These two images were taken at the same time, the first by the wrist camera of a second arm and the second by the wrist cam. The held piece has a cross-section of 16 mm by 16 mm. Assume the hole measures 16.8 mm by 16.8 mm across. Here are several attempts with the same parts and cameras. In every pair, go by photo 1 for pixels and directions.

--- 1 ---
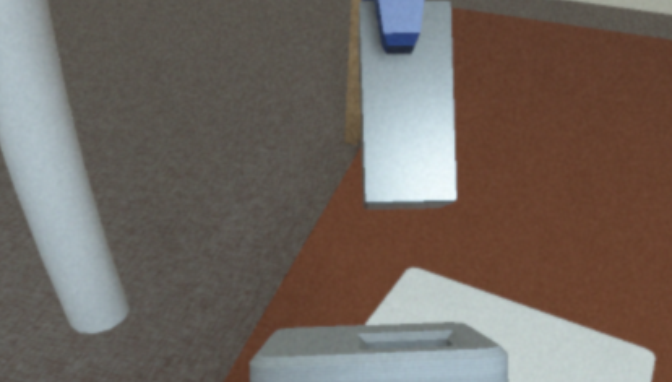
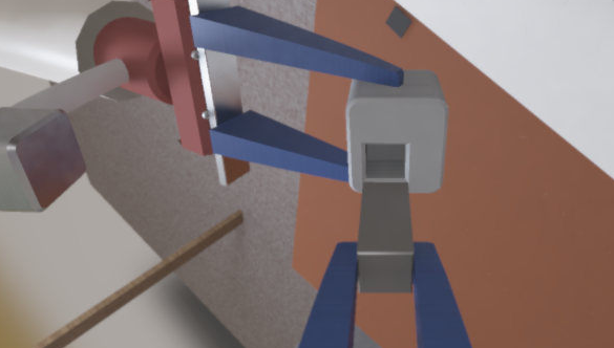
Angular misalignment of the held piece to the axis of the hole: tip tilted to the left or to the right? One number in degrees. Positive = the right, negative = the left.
0.0

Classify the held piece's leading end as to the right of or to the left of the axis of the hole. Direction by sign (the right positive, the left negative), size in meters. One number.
0.0000

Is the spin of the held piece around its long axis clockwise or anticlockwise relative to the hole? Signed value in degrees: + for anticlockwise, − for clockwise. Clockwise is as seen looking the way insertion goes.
0.0

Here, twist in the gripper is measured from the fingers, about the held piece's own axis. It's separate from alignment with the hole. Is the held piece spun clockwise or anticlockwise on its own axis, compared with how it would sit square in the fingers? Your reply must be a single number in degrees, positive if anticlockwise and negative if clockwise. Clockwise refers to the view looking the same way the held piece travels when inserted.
0.0
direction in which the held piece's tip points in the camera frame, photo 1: [0.03, 1.00, 0.03]

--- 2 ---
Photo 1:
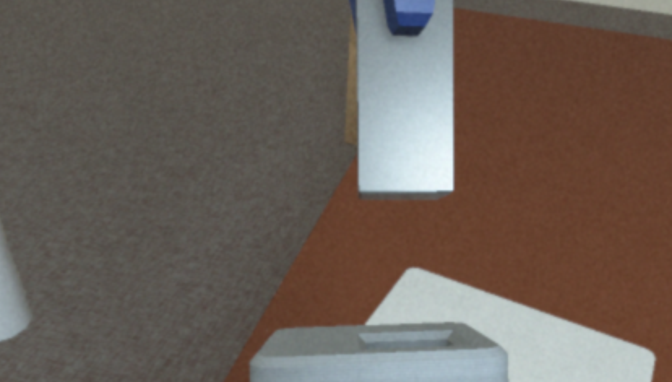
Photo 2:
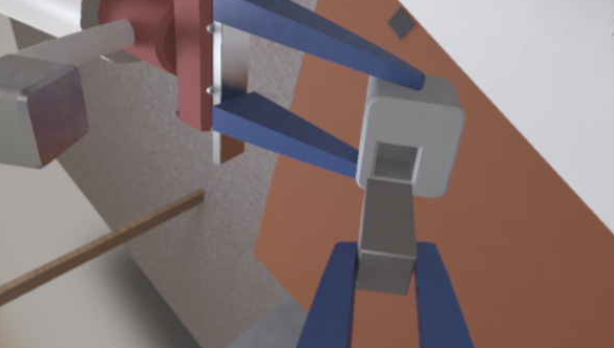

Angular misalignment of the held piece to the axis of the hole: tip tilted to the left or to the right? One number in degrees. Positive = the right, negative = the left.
-1.3

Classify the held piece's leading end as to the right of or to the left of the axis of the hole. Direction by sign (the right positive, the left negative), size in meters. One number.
-0.0007

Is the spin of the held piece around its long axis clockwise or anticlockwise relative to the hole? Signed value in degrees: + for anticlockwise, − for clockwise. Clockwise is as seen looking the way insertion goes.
-0.6

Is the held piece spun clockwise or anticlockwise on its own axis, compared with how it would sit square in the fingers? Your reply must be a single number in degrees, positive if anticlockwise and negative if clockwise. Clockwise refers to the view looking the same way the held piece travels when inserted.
-9.1
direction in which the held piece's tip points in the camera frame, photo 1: [0.01, 1.00, 0.04]
